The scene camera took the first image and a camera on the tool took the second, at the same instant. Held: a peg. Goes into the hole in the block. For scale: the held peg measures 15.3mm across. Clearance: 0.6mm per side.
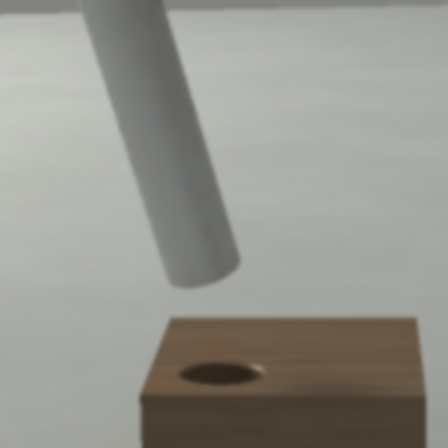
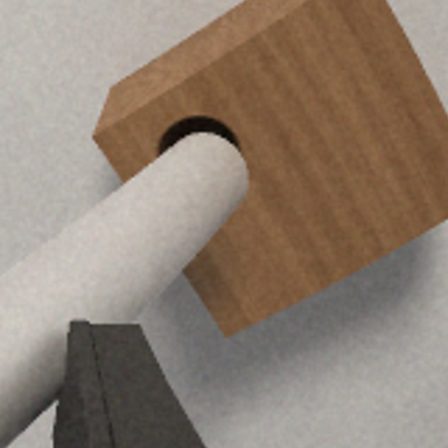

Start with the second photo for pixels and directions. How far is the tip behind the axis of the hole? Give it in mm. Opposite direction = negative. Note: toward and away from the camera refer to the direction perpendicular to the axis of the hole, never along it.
-5.3
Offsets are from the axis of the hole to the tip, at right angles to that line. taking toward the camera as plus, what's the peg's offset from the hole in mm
+5.3 mm
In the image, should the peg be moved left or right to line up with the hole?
Left
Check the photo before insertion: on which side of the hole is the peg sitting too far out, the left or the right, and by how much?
The right, 1.6 mm
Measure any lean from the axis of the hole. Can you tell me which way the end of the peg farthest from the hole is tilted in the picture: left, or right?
Left
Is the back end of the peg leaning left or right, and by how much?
Left, 20°
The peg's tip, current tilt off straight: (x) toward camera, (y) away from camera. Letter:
y
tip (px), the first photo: (203,269)
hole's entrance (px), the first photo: (222,373)
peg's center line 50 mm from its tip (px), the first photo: (133,43)
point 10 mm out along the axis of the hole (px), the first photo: (221,325)
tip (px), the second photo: (206,176)
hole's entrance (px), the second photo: (198,158)
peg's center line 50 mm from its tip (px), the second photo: (60,308)
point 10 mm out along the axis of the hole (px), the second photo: (197,179)
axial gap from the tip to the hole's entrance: 20.6 mm
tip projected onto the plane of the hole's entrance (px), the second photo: (207,133)
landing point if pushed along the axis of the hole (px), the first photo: (206,367)
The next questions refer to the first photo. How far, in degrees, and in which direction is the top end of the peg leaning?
14° to the left
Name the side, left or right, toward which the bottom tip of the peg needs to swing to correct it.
left
